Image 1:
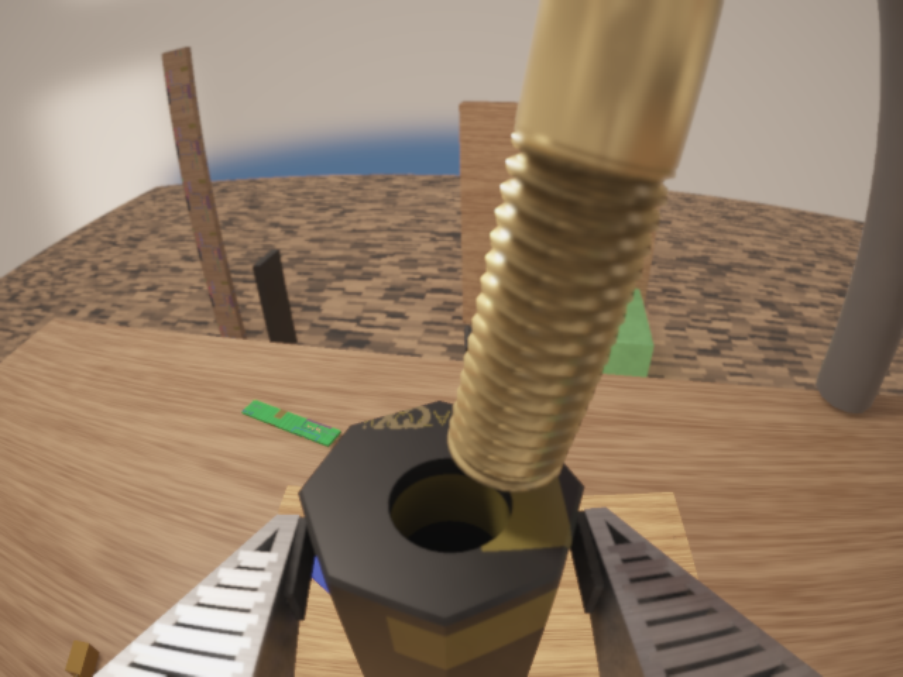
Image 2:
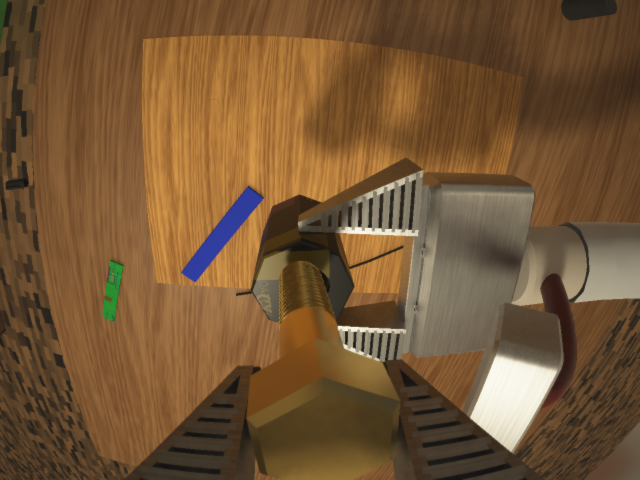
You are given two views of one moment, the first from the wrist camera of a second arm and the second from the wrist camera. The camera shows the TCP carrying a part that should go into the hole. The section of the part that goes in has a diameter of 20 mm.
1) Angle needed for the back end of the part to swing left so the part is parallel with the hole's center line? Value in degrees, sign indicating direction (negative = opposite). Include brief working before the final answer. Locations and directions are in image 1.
Tip at [505, 447]
50 mm back along its center line: [597, 139]
If it were straight, that would be at [527, 127]
The difference has a component of 69.8 px right
At about 8.59 px/mm, that's 69.8 / 8.59 = 8.1 mm
Its back end leans asin(8.1 / 50) = 9° that way, so its tip points left
Final answer: 9

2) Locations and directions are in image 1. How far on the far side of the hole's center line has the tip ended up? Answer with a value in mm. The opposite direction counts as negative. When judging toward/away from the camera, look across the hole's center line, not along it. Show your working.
Image 1: tip at [505, 447], hole at [450, 501]
Image 2: tip at [300, 280], hole at [308, 286]
Let g be the gap along the axis, d the offset away from image 1's camera, and s the offset to the right in image 1
s ≈ 8.7 mm
In image 1 it looks 8.8 mm out along the axis: 0.63 g + 0.77 d - 0.06 s = 8.8
In image 2 it looks -3.3 mm across the axis (right is positive): -0.99 d + 0.13 s = -3.3
Solving: g = 9.3 mm, d = 4.5 mm
Final answer: 4.5

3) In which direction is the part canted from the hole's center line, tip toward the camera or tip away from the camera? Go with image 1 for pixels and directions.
Away
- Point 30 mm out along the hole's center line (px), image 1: [449, 357]
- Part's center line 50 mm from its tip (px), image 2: [308, 334]
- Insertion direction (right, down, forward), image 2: [-0.06, -0.40, 0.91]
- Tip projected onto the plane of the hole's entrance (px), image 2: [300, 270]
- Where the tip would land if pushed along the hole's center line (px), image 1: [501, 484]
